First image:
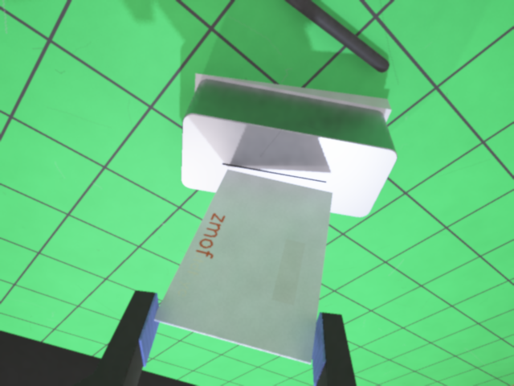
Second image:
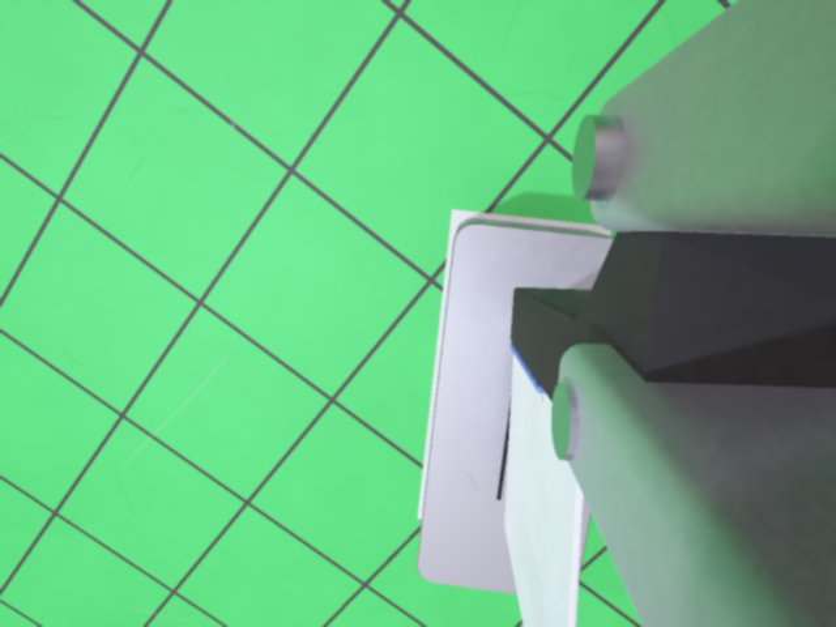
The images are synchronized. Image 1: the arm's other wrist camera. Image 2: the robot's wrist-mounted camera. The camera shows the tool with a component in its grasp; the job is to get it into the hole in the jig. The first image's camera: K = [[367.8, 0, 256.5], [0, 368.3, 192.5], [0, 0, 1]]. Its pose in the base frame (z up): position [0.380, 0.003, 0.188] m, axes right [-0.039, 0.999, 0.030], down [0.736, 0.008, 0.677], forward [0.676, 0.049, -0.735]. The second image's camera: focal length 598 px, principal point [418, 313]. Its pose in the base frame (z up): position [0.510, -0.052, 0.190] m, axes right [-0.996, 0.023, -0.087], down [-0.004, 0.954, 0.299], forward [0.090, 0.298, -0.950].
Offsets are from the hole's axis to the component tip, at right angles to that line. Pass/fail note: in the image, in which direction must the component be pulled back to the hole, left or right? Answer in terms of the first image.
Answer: Left
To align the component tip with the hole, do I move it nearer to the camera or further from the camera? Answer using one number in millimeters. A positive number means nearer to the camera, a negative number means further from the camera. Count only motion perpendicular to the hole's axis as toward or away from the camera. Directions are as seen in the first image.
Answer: 0.5
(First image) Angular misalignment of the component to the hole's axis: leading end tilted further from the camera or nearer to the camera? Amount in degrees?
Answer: further, 0.6°
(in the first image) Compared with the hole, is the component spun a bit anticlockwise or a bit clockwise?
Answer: anticlockwise
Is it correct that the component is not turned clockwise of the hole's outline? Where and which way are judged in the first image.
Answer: Yes
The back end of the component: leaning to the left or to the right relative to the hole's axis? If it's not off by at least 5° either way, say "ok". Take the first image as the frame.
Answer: left
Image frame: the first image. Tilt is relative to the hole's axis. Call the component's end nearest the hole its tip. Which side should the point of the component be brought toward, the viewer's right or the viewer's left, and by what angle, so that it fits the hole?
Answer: The viewer's left, 8.8°
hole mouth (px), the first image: [274, 173]
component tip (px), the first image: [279, 180]
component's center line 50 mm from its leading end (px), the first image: [255, 257]
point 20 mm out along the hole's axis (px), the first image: [272, 199]
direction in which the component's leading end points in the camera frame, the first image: [0.23, -0.64, 0.74]
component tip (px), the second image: [511, 424]
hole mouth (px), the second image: [511, 407]
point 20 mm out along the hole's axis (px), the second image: [518, 436]
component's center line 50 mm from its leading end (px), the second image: [536, 486]
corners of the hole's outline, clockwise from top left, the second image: [522, 312], [527, 312], [501, 497], [496, 496]
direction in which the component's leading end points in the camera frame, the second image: [0.07, -0.04, 1.00]
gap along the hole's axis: 5.5 mm
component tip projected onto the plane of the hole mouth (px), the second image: [510, 416]
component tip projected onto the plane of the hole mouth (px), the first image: [279, 174]
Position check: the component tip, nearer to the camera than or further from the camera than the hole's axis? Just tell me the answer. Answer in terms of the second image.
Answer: further
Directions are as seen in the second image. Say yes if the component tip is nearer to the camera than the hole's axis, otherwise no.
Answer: no
